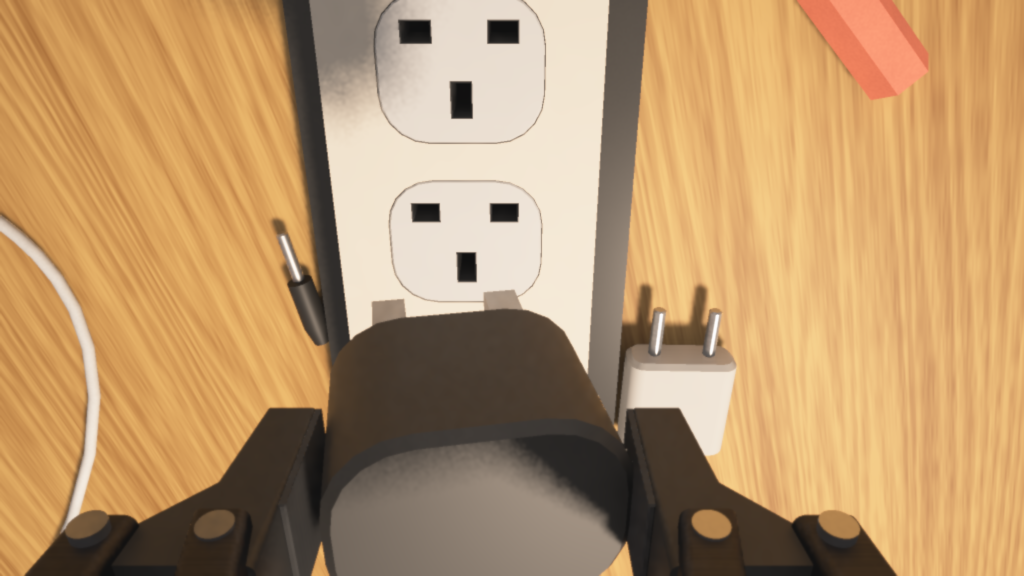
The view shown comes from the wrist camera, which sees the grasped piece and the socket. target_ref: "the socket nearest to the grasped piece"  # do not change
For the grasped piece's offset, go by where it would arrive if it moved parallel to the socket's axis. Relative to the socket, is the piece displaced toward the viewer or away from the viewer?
Toward the viewer
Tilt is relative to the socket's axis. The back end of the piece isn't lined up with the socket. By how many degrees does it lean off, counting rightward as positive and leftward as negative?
+10°
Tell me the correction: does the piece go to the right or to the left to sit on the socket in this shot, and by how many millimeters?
To the right, 1.3 millimeters
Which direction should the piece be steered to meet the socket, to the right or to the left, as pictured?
It should be steered to the right.
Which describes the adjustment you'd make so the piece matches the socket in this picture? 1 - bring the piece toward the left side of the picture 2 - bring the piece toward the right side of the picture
2
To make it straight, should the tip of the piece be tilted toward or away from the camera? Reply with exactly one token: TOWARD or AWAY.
TOWARD
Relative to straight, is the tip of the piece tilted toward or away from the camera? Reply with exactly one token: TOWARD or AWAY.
AWAY
